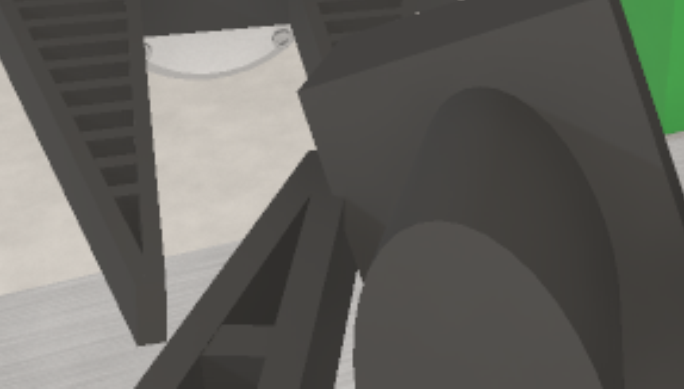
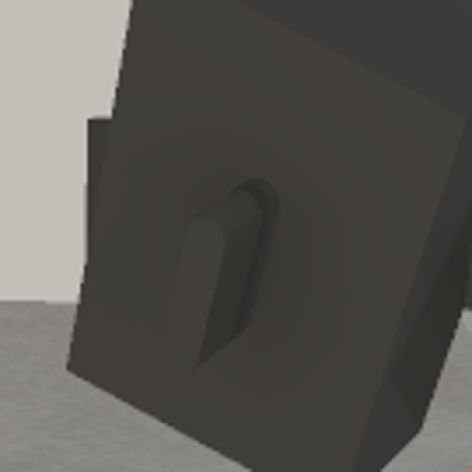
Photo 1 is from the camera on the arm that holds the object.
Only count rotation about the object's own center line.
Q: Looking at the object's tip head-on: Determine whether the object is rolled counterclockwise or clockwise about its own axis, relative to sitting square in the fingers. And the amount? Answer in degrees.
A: Clockwise, 19°
